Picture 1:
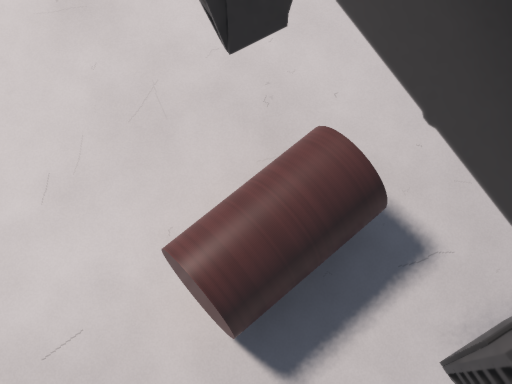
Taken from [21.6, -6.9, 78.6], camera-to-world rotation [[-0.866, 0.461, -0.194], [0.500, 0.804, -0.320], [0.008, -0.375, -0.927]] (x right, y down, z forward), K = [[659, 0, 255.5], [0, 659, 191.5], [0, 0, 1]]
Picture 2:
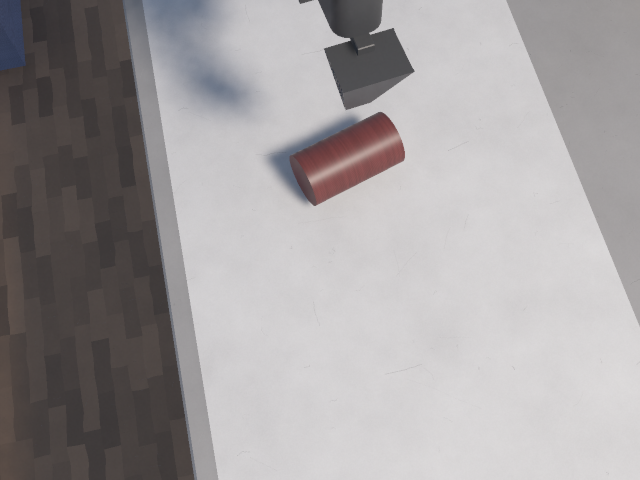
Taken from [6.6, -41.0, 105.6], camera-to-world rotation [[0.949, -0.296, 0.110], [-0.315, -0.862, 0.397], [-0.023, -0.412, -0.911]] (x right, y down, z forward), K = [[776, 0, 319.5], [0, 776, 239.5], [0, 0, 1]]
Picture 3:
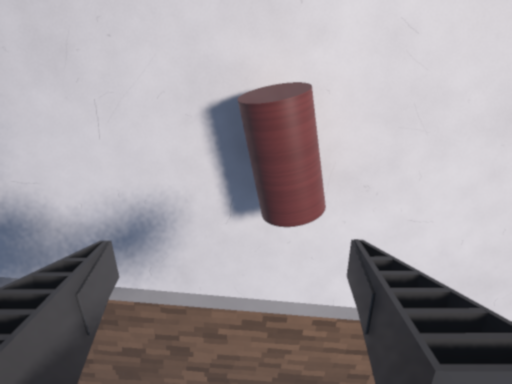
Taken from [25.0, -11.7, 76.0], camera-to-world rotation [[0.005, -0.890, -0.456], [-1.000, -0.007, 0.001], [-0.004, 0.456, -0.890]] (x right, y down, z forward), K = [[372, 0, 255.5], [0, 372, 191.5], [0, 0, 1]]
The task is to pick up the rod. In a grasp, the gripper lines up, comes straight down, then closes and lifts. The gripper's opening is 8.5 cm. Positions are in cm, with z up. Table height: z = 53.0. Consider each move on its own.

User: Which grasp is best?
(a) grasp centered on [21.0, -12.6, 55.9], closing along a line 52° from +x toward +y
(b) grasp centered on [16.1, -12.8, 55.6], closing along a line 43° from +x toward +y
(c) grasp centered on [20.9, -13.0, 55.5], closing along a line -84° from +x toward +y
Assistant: (c)

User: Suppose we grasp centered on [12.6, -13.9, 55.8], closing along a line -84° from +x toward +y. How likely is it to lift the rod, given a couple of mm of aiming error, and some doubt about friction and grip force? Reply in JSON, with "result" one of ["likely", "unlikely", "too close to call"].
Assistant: {"result": "too close to call"}

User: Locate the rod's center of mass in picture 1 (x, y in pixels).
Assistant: [275, 229]
